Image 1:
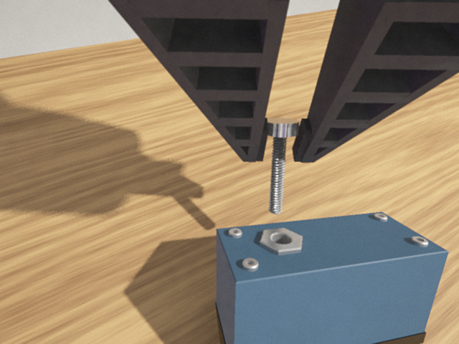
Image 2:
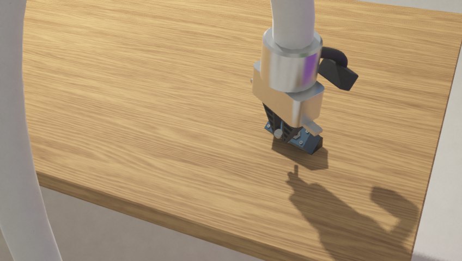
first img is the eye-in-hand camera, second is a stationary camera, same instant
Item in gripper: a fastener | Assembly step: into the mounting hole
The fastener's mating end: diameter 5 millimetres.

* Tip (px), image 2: (287, 141)
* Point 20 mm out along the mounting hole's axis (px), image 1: (286, 179)
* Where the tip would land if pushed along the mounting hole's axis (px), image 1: (274, 216)
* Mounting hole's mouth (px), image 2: (295, 133)
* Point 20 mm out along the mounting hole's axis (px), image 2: (289, 128)
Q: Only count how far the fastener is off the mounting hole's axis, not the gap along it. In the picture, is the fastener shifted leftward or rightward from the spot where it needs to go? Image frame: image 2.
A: It's shifted leftward.
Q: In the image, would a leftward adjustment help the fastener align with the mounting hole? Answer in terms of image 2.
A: No
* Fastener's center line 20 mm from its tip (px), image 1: (278, 159)
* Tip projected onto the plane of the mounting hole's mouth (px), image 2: (288, 141)
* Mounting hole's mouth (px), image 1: (281, 238)
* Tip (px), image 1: (275, 211)
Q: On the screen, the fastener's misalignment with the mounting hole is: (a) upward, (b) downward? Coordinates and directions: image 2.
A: (b) downward
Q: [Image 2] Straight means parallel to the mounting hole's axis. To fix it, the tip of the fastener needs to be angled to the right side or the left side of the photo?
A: It needs to be angled to the right side.
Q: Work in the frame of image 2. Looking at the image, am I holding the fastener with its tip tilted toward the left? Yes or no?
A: Yes
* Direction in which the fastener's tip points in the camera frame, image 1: [0.00, 0.94, 0.34]
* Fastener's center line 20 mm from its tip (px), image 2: (282, 136)
